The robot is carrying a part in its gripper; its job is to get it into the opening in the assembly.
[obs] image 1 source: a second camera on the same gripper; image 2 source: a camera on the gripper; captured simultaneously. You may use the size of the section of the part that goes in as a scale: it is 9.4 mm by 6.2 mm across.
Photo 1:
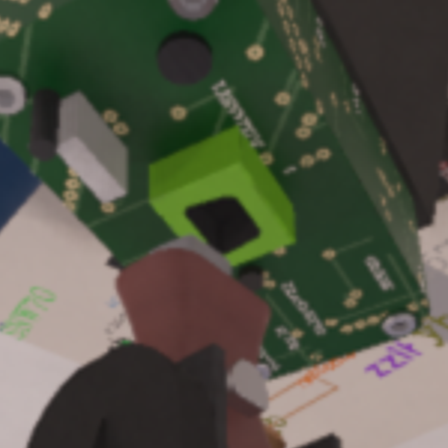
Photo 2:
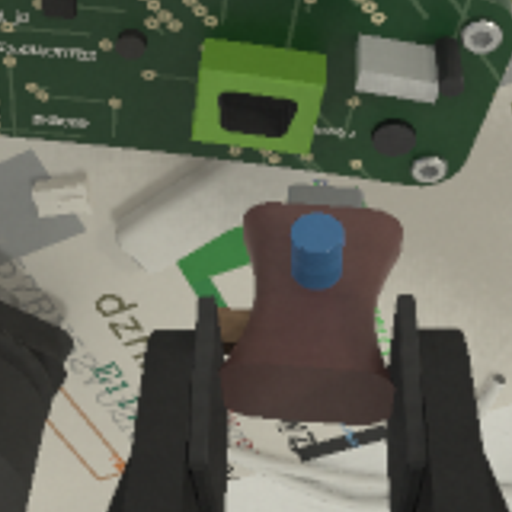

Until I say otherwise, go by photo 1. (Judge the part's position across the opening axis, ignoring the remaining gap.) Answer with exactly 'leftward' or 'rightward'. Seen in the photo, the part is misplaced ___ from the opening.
leftward
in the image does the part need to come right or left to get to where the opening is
right
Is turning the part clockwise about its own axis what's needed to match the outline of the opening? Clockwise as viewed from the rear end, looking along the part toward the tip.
Yes
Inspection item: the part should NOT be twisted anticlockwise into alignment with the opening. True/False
True
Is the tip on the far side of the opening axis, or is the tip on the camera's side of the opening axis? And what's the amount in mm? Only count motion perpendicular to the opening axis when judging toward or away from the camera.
8.9 mm to the camera's side
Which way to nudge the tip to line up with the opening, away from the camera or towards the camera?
Away
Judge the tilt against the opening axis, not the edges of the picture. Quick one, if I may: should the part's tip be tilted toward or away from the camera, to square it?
Away
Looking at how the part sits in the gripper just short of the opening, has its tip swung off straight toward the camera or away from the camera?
Its tip has swung 3° toward the camera.
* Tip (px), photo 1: [192, 259]
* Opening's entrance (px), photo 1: [224, 224]
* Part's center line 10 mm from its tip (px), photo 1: [196, 330]
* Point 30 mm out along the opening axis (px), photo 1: [232, 417]
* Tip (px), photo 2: [326, 202]
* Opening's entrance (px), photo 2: [255, 115]
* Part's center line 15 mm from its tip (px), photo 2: [315, 296]
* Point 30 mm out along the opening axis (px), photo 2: [240, 295]
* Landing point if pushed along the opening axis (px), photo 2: [327, 128]
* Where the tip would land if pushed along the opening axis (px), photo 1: [190, 174]
